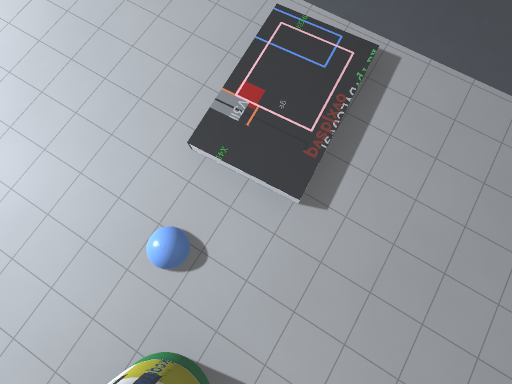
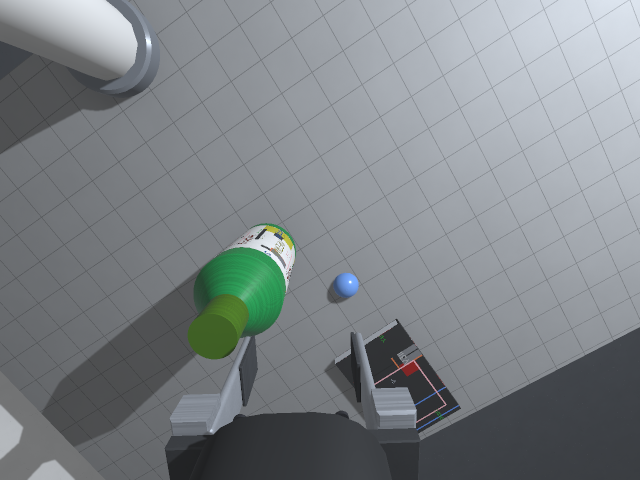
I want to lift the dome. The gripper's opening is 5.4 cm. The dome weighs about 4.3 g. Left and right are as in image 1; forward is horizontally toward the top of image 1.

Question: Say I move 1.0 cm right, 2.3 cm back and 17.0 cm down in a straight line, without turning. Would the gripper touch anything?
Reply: Yes.
